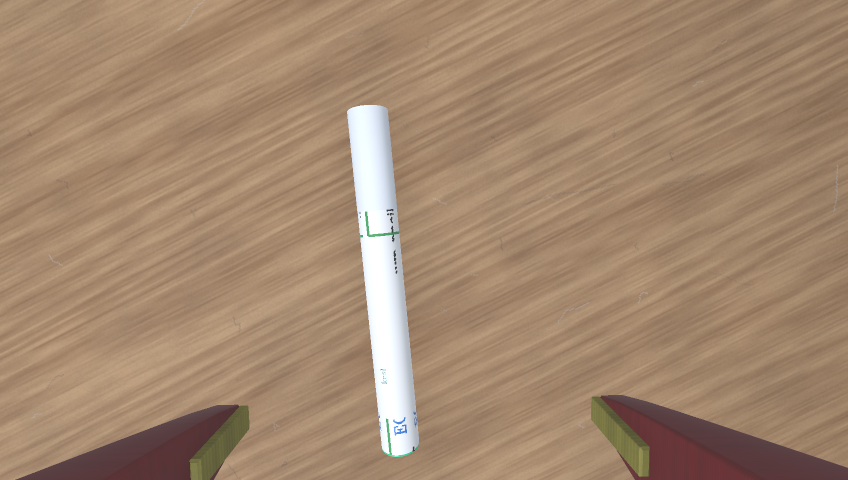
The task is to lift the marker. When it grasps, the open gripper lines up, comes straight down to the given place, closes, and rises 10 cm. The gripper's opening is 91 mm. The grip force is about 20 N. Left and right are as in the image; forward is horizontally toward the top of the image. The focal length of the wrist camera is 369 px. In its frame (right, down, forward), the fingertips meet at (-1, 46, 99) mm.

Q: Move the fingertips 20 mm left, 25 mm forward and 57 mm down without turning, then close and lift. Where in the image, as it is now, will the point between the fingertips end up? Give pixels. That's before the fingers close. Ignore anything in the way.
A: (372, 282)

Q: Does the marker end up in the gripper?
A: Yes.

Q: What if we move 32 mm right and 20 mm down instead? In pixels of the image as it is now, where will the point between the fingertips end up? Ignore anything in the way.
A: (521, 378)
